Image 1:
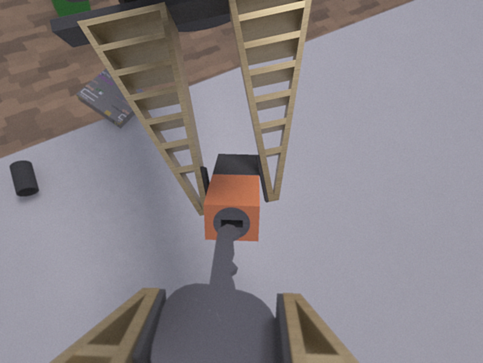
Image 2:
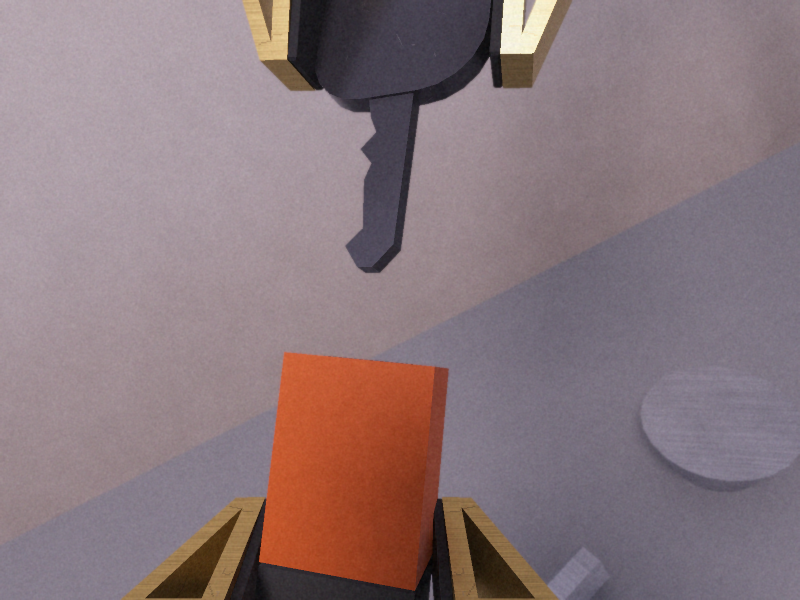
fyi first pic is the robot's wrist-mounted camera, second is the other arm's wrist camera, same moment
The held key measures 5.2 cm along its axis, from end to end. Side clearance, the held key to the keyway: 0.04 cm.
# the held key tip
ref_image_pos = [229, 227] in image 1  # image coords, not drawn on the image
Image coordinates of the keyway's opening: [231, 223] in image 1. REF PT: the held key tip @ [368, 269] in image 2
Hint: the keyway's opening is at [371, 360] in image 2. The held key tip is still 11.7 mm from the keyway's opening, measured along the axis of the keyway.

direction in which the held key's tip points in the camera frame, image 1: [0.04, -0.54, 0.84]
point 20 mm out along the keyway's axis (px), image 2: [386, 219]

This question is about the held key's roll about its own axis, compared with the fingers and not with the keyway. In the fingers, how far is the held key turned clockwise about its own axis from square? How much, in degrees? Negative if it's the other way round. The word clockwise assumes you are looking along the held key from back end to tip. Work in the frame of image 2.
13
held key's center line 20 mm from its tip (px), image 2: [388, 133]

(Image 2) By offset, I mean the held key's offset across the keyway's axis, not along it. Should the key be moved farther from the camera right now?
Yes
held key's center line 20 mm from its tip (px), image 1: [224, 276]

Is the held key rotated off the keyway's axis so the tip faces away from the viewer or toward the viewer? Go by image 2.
toward

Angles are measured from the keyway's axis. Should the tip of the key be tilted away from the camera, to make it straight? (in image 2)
Yes

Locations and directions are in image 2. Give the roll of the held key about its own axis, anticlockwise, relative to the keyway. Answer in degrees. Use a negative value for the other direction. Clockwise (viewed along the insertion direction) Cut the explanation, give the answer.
-13

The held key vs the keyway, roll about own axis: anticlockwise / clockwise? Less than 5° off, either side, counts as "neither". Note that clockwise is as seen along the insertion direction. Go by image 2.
clockwise
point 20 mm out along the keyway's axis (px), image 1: [227, 258]
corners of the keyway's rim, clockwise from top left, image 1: [220, 219], [243, 220], [243, 227], [220, 226]

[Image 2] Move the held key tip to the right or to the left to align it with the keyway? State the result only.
right

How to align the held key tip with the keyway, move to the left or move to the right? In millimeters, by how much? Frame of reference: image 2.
1.7 mm right
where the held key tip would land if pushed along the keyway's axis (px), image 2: [359, 359]

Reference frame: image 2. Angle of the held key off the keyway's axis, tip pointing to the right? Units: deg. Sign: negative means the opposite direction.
-2

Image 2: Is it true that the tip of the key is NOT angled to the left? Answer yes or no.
no
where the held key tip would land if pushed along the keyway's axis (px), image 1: [232, 209]

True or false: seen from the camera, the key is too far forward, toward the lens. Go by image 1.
True
